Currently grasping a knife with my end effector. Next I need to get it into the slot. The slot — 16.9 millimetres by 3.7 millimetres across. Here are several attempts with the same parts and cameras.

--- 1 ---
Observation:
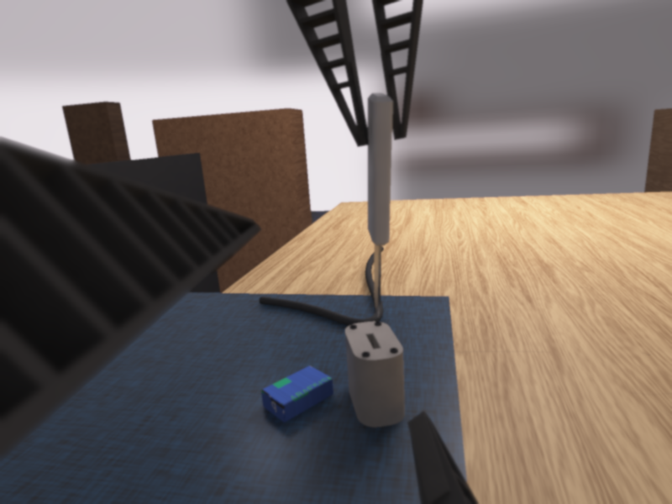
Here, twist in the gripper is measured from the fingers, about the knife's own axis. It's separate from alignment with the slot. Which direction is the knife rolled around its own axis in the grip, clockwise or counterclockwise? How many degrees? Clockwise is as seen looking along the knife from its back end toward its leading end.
Counterclockwise, 21.8°

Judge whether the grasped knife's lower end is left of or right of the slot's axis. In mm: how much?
Right, 2.8 mm

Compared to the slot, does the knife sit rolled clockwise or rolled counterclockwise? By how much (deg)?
Clockwise, 6.0°

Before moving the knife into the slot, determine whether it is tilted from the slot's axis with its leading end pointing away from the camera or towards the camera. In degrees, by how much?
Away, 8.7°

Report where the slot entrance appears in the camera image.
(372, 340)

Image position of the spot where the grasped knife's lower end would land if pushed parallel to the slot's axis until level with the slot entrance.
(378, 340)

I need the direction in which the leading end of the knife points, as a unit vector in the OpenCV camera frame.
[0.03, 0.91, 0.41]

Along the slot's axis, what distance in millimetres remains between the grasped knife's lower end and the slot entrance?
16.0 mm

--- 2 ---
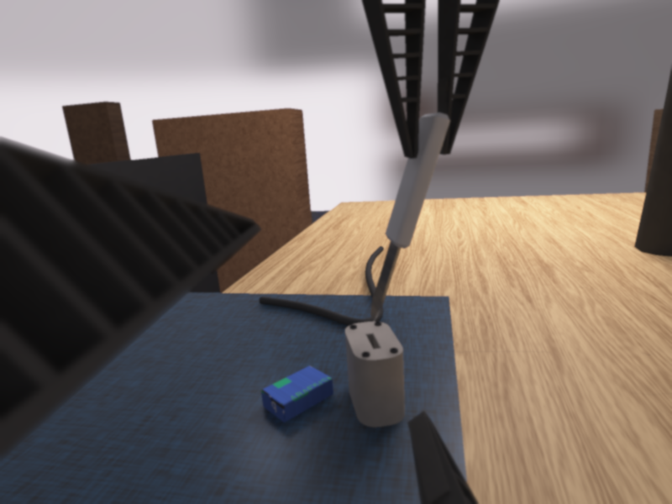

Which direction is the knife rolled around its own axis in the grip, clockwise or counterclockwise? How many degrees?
Clockwise, 11.3°

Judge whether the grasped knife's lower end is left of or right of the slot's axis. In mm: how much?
Right, 0.3 mm

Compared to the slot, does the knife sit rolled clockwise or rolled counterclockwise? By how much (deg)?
0.0°

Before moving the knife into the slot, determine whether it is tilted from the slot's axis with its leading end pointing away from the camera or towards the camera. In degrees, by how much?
Towards, 3.6°

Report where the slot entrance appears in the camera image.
(372, 340)

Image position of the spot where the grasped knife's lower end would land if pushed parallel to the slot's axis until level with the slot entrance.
(373, 338)

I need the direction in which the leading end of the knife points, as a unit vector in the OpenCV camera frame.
[-0.26, 0.94, 0.22]

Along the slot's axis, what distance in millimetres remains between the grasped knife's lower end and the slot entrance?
11.6 mm

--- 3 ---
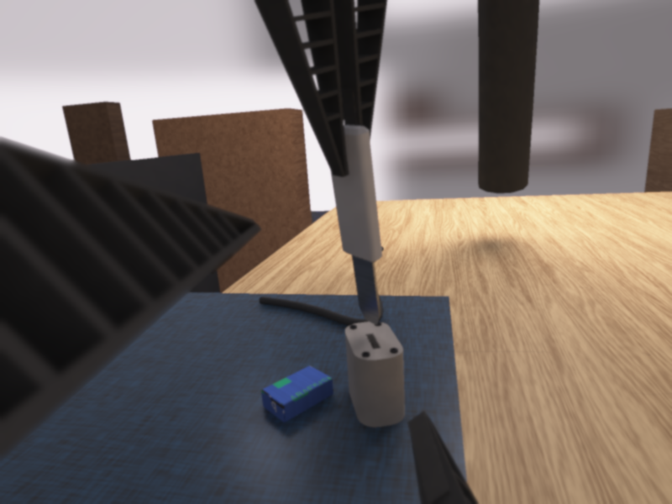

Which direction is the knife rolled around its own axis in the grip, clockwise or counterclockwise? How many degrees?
0.0°

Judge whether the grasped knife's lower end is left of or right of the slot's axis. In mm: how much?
Left, 0.5 mm

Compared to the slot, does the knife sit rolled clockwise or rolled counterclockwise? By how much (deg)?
Counterclockwise, 34.6°

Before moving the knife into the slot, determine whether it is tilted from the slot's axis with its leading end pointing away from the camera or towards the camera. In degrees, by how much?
Away, 13.4°

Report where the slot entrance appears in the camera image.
(372, 340)

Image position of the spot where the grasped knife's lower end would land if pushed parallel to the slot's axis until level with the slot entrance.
(371, 332)

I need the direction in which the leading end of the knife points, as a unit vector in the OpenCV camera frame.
[0.14, 0.87, 0.47]

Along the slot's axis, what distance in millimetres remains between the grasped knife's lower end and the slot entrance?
5.9 mm

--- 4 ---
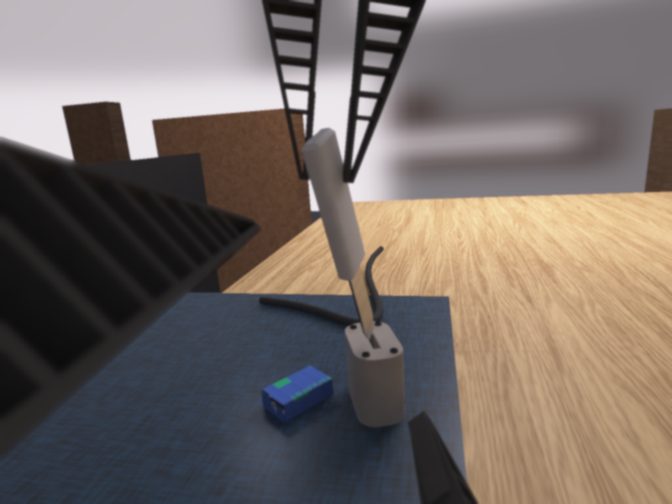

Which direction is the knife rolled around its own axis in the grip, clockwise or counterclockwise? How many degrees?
Clockwise, 26.6°

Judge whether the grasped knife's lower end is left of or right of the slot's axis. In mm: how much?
Left, 0.9 mm

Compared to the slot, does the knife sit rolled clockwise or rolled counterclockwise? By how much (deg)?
Clockwise, 30.1°

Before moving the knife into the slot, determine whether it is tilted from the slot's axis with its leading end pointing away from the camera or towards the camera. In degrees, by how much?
Away, 15.3°

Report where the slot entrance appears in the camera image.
(372, 340)

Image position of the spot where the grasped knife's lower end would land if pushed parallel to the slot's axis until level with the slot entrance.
(371, 343)

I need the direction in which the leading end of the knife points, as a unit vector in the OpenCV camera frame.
[0.24, 0.84, 0.49]

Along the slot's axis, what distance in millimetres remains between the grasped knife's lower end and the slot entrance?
5.0 mm

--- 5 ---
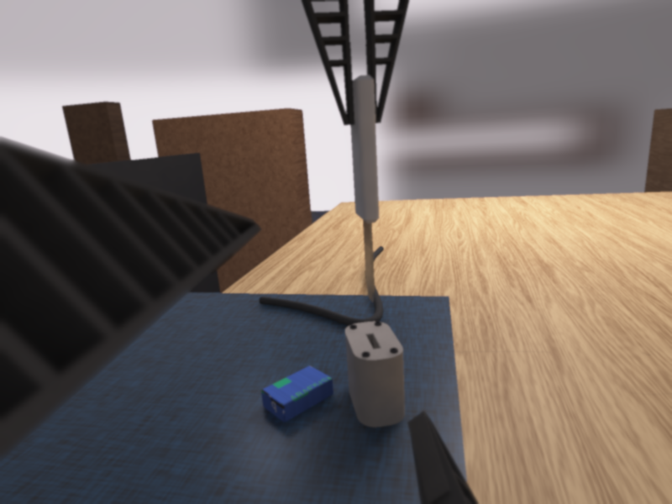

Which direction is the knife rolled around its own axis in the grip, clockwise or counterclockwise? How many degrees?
0.0°

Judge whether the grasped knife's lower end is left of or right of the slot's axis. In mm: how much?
0.0 mm

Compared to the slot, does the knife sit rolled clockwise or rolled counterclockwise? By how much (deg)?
0.0°

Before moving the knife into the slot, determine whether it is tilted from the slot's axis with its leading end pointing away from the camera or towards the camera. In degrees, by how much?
0.0°

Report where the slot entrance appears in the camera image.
(372, 340)

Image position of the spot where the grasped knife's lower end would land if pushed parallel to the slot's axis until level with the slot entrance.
(372, 340)

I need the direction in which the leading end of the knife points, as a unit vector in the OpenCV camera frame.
[0.07, 0.96, 0.26]

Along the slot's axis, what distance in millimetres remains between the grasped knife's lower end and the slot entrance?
23.5 mm

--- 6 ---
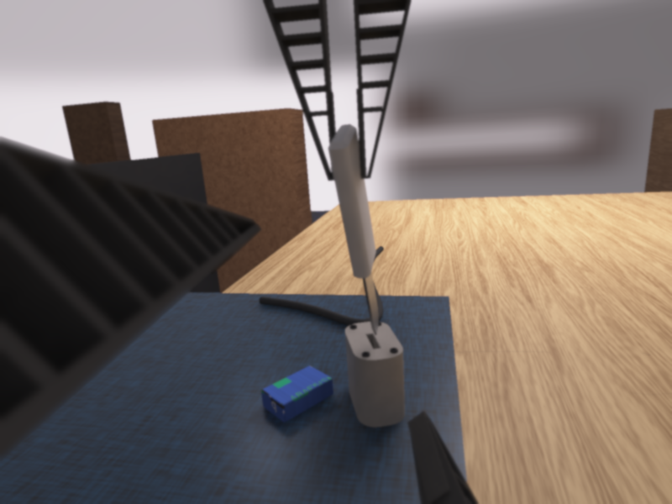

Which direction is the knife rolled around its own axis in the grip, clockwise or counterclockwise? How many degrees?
Clockwise, 8.5°

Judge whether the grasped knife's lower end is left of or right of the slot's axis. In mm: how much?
Right, 2.4 mm

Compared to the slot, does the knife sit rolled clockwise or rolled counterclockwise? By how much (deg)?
Clockwise, 23.1°

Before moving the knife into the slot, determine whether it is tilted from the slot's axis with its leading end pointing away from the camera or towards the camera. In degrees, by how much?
Away, 19.1°

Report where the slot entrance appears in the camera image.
(372, 340)

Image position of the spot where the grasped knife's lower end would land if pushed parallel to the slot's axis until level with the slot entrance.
(377, 341)

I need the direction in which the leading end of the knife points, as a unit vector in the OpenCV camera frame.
[0.18, 0.81, 0.55]

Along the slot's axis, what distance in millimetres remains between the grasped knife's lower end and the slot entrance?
6.6 mm

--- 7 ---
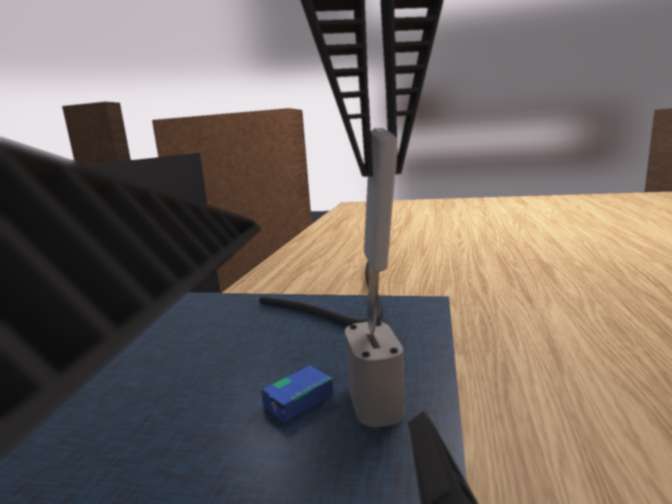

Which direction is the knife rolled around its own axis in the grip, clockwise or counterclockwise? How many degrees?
Clockwise, 0.3°

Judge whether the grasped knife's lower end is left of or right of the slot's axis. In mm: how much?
Left, 1.1 mm

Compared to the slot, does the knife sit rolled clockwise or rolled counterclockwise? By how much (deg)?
0.0°

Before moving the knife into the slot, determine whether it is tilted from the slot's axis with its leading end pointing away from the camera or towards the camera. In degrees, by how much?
Away, 9.8°

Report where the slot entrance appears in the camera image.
(372, 340)

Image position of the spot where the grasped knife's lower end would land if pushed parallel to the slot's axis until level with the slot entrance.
(370, 334)

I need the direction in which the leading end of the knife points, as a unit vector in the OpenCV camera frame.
[-0.02, 0.90, 0.43]

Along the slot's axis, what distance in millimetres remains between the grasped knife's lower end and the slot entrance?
1.8 mm

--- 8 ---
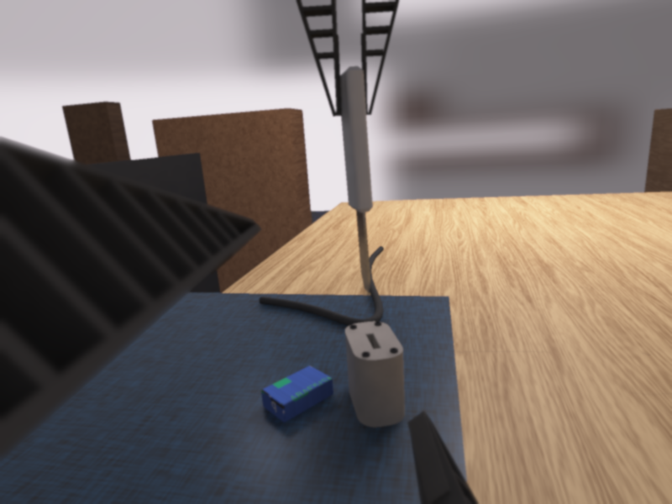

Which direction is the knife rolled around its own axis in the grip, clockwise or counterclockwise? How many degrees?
Counterclockwise, 14.3°

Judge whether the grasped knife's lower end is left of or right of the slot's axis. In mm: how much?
Left, 1.9 mm

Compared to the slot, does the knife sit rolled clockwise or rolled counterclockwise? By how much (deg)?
Counterclockwise, 2.3°

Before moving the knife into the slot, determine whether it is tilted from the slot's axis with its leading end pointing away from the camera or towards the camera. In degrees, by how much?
Towards, 2.0°

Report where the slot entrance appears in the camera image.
(372, 340)

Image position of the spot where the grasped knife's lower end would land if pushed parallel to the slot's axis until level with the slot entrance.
(369, 339)

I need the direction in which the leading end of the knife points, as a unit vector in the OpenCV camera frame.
[0.09, 0.97, 0.23]

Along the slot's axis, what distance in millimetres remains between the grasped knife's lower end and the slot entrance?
27.9 mm
